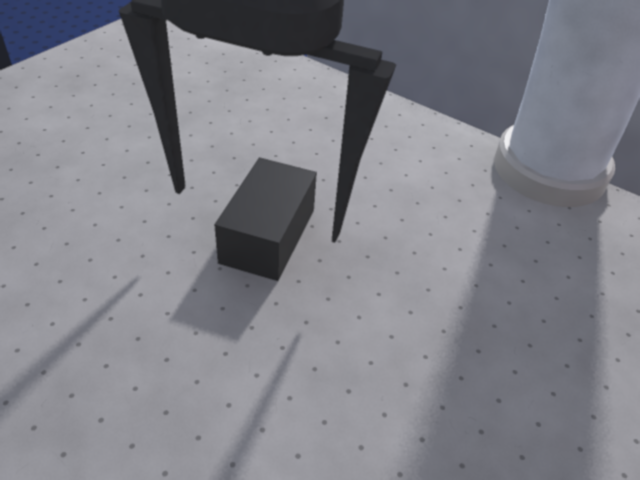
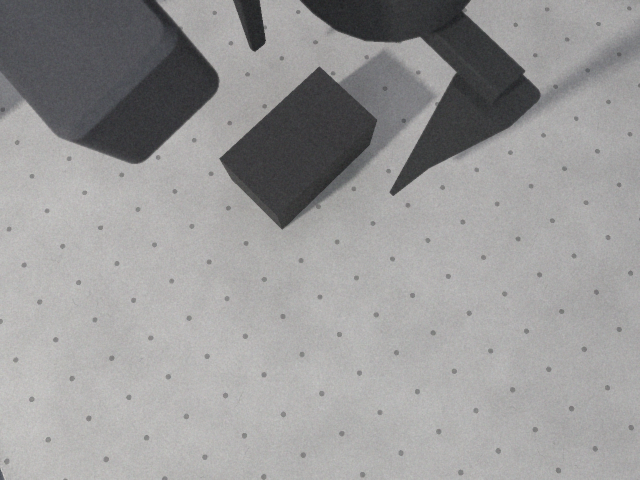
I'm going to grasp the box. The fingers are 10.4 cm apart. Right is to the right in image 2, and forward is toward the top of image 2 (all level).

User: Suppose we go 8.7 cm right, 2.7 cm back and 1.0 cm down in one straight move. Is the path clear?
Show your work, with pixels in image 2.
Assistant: Path of the gripper's tip: (325, 115) to (487, 171)
Height above the table: 3.7 cm to 2.7 cm
After 3.4 cm, a finger hits the box at (319, 66).
Answer: No.
